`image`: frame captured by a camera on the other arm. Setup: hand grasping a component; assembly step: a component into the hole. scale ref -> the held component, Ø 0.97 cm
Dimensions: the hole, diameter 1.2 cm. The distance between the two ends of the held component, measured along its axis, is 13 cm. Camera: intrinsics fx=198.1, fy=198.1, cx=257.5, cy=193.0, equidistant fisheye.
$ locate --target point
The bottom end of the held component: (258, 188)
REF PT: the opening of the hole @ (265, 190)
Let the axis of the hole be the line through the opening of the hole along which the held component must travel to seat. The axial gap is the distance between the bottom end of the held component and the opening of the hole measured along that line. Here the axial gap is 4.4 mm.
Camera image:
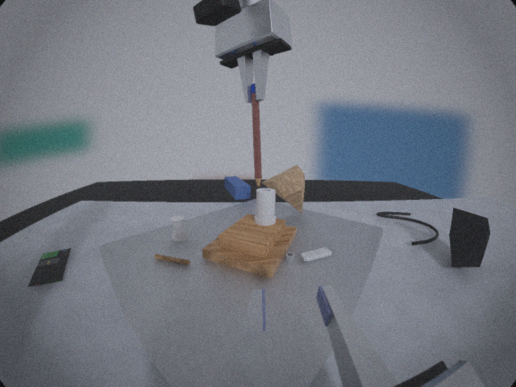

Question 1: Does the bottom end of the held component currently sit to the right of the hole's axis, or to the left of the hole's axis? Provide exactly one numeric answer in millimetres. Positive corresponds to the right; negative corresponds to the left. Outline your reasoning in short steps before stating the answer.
Bottom at (258, 188), hole at (265, 190)
Gap along the axis ≈ 4.4 mm
Pushed straight in, it lands at (258, 191)
Its miss has a component of 7.4 px to the left
Scale that way ≈ 0.79 px/mm
Offset = 7.4 / 0.79 = 9.4 mm
So: -9.4
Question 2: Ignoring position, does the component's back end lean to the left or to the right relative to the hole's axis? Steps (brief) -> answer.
Bottom at (258, 188)
50 mm back along its center line: (257, 147)
If it were straight, that would be at (259, 147)
The difference has a component of 2.2 px to the left
At about 0.83 px/mm, that's 2.2 / 0.83 = 2.7 mm
Its back end leans asin(2.7 / 50) = 3° that way, so its bottom points to the right
So: Left
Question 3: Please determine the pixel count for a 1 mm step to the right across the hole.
0.8
